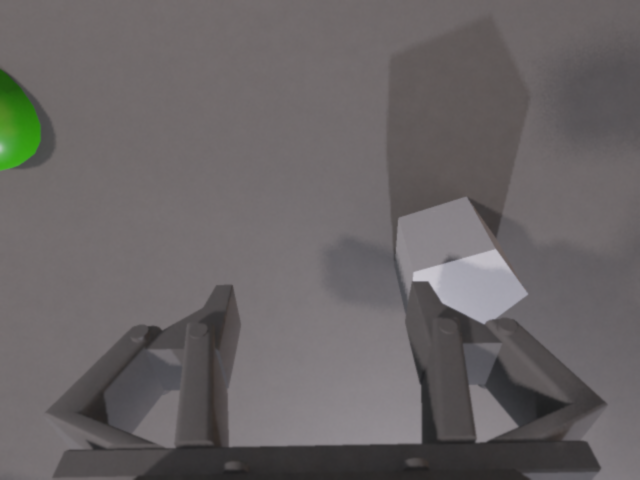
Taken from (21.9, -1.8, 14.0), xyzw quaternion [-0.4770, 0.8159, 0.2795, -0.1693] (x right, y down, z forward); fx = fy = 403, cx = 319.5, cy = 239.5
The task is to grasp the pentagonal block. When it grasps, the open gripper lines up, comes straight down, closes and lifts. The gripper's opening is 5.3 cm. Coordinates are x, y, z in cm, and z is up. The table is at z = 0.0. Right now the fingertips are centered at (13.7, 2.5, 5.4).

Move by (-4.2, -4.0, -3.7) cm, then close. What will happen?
It's held firmly, and lifts cleanly.
